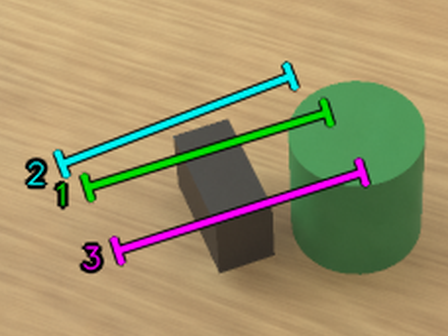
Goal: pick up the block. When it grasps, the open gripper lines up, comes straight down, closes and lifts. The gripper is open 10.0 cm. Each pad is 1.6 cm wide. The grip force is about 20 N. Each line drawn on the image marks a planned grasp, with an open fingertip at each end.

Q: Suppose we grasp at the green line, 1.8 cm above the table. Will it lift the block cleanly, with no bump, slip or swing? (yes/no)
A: yes
